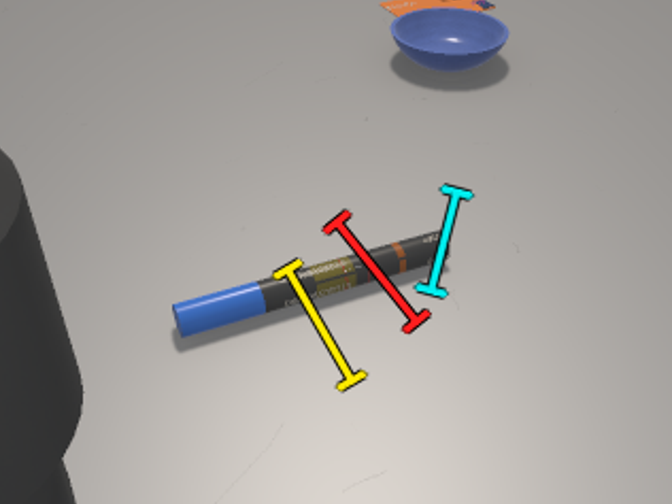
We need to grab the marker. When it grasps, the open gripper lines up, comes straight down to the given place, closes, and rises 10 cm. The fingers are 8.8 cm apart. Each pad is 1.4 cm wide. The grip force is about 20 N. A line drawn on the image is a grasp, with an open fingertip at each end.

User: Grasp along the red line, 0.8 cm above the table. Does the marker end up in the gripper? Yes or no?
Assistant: Yes
